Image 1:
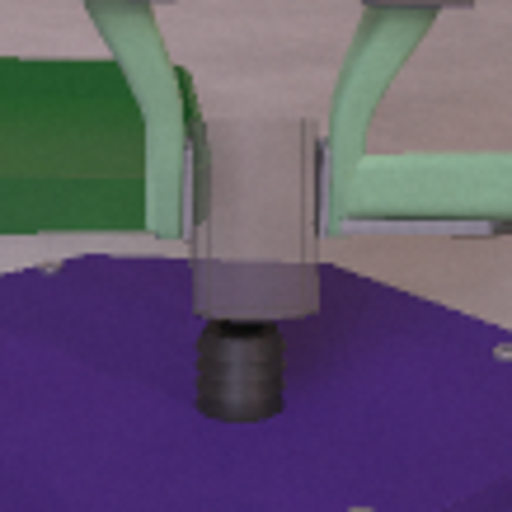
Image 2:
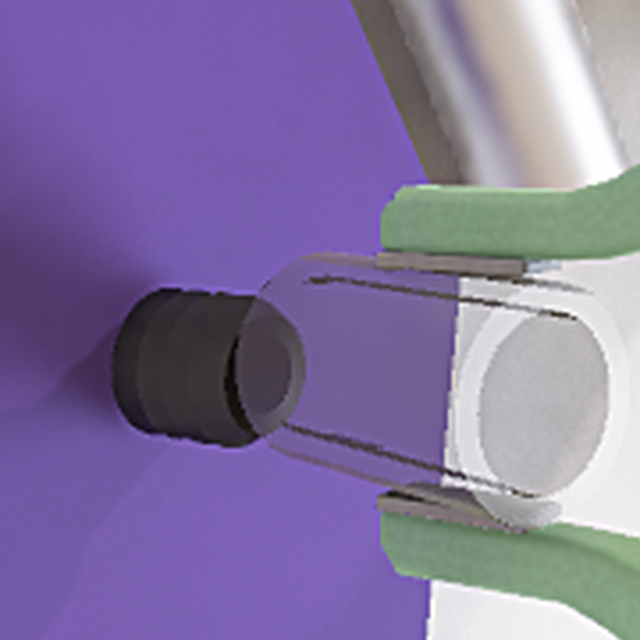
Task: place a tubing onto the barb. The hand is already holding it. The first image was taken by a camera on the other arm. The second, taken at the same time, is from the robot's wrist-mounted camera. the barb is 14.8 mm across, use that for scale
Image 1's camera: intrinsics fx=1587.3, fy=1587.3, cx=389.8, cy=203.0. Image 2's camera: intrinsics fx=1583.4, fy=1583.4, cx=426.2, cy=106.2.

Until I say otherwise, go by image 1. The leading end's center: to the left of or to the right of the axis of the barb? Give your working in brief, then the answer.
Leading end at (255, 312), barb at (241, 326)
Gap along the axis ≈ 3.8 mm
Pushed straight on, it lands at (254, 335)
Its miss has a component of 13.3 px to the right
Scale that way ≈ 6.28 px/mm
Offset = 13.3 / 6.28 = 2.1 mm
=> right

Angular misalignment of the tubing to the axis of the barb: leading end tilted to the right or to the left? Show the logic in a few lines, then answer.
Leading end at (255, 312)
30 mm back along its center line: (253, 122)
If it were straight, that would be at (260, 128)
The difference has a component of 7.1 px to the left
At about 6.48 px/mm, that's 7.1 / 6.48 = 1.1 mm
Its rear end leans asin(1.1 / 30) = 2° that way, so its leading end points to the right
=> right

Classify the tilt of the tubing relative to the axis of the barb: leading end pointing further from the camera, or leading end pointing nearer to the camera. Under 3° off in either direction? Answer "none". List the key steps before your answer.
If it were straight, the tubing would be seen about 69° from end-on
It's seen about 82° from end-on
Its rear end leans 82 - 69 = 13° further from the camera, so its leading end points nearer to the camera
=> nearer

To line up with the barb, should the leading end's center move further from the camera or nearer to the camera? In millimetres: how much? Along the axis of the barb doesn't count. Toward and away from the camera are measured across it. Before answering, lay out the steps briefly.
Image 1: leading end at (255, 312), barb at (241, 326)
Image 2: leading end at (321, 355), barb at (266, 374)
Let g be the gap along the axis, d the offset away from image 1's camera, and s the offset to the right in image 1
s ≈ 2.1 mm
In image 1 it looks 2.3 mm out along the axis: 0.93 g + 0.36 d = 2.3
In image 2 it looks 5.0 mm out along the axis: 0.75 g - 0.66 d - 0.07 s = 5.0
Solving: g = 3.8 mm, d = -3.5 mm
=> 3.5 mm further

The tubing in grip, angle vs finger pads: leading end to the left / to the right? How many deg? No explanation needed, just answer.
1° right
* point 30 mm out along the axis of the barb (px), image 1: (246, 146)
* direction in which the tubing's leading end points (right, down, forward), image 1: [0.00, 1.00, 0.06]
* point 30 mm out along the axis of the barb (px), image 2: (532, 410)
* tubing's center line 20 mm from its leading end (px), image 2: (460, 385)
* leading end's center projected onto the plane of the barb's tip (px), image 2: (291, 351)
